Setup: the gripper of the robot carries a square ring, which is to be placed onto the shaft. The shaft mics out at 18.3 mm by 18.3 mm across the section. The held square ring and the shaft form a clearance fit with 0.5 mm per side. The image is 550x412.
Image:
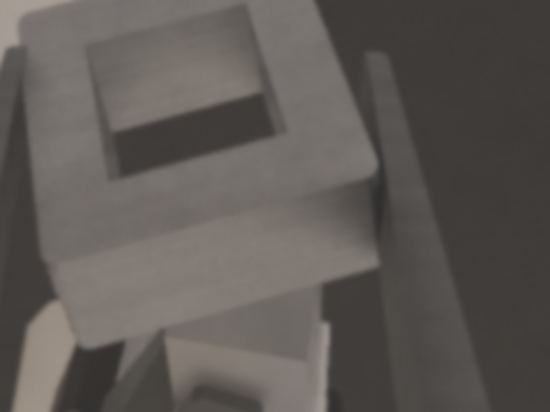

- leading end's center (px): (203, 175)
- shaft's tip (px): (246, 279)
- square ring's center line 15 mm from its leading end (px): (183, 92)
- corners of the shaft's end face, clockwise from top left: (193, 205), (324, 226), (306, 362), (164, 336)
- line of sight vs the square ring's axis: 36 deg
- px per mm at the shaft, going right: 7.5
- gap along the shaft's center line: 27.0 mm
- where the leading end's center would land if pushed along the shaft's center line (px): (212, 283)
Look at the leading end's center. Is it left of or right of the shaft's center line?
left
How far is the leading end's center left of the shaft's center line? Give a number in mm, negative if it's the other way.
4.6
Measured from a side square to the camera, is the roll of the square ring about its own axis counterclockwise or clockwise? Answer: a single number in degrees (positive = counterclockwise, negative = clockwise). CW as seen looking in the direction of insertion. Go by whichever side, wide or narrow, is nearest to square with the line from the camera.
0
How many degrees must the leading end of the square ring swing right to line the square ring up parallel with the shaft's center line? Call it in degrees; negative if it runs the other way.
-6
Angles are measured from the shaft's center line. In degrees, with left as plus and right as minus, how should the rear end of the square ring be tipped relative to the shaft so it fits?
-6°
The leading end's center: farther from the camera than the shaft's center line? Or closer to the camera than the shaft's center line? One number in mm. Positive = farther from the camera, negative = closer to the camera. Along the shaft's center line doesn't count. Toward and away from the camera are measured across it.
-0.2
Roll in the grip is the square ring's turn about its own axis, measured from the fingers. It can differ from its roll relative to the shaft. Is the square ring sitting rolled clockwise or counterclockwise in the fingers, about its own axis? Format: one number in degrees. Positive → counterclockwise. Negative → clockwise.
12
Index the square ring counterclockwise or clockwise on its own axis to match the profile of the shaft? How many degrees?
clockwise, 24 deg
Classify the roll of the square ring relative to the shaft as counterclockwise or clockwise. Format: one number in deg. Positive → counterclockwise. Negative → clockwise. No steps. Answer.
24
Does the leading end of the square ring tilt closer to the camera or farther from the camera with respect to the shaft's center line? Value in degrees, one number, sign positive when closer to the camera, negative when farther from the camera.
5
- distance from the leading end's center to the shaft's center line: 4.6 mm
